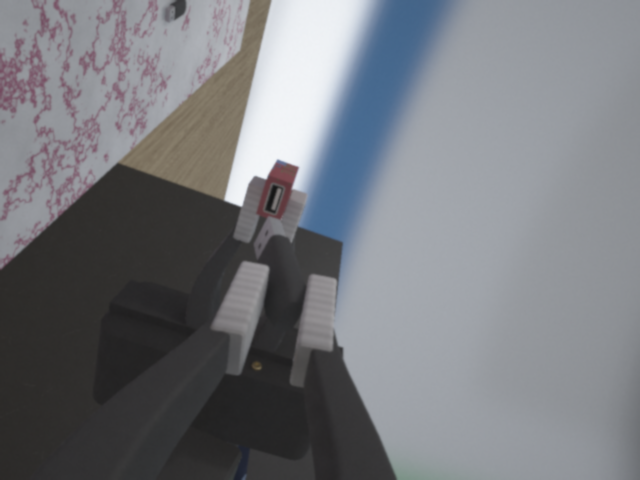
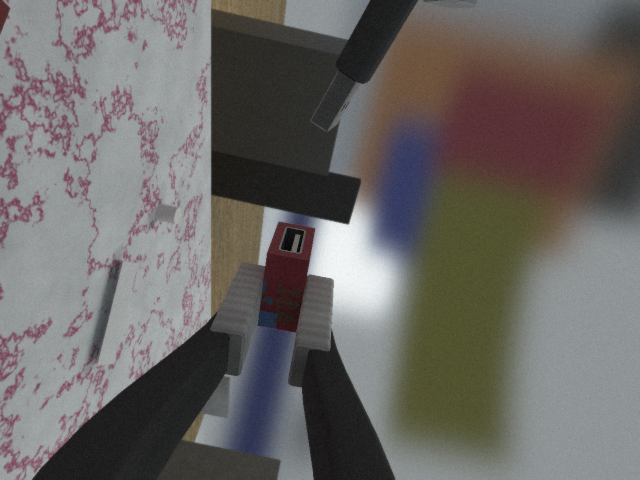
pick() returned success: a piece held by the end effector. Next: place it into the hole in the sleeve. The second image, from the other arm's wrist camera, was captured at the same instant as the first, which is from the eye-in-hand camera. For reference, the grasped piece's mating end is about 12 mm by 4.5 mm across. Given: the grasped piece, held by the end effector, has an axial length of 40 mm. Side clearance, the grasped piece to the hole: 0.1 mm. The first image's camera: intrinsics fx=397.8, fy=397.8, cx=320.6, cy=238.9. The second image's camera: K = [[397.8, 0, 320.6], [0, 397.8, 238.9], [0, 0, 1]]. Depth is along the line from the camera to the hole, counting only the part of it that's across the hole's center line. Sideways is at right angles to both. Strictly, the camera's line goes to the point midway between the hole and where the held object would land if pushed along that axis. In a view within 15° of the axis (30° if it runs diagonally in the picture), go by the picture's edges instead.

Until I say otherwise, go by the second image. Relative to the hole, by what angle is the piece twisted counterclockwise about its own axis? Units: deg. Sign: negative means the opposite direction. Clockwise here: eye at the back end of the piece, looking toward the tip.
-9

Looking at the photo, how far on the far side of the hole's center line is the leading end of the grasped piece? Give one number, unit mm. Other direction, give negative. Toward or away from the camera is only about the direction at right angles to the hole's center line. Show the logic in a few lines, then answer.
The second image: tip at [324, 123], hole at [293, 239]
The first image: tip at [266, 232], hole at [274, 199]
Let g be the gap along the axis, d the offset away from the second image's camera, and s the offset to the right in the second image
s ≈ 2.7 mm
In the second image it looks 27.5 mm out along the axis: 0.88 g + 0.48 d - 0.01 s = 27.5
In the first image it looks 11.0 mm out along the axis: 0.4 g - 0.9 d - 0.14 s = 11.0
Solving: g = 30.7 mm, d = 1.0 mm
Final answer: 1.0

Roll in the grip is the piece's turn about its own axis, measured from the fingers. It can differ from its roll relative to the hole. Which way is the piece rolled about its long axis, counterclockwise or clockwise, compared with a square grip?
clockwise

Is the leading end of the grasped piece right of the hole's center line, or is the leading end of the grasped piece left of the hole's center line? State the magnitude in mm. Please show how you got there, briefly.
Tip at [324, 123], hole at [293, 239]
Gap along the axis ≈ 30.7 mm
Pushed straight in, it lands at [303, 239]
Its miss has a component of 10.3 px right
Scale that way ≈ 3.8 px/mm
Offset = 10.3 / 3.8 = 2.7 mm
Final answer: right, 2.7 mm
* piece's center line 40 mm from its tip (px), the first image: [289, 316]
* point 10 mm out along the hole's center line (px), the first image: [269, 208]
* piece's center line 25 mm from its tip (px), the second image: [386, 14]
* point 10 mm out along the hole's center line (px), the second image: [298, 205]
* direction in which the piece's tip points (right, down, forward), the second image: [-0.50, 0.74, 0.45]
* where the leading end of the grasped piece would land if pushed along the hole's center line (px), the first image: [281, 198]
